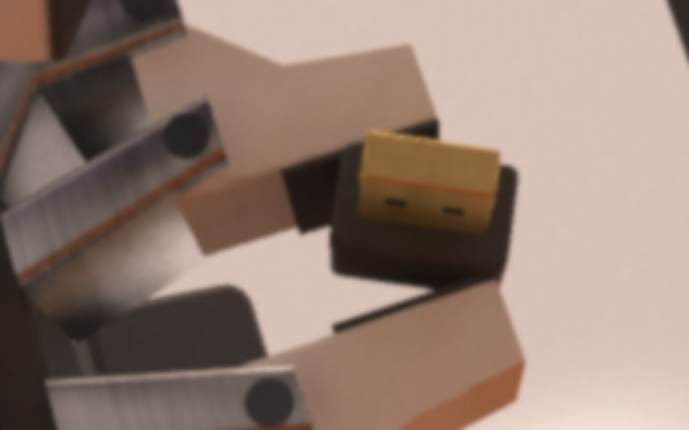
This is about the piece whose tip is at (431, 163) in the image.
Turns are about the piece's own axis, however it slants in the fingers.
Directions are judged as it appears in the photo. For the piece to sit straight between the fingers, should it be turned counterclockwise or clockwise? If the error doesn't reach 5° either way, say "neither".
counterclockwise
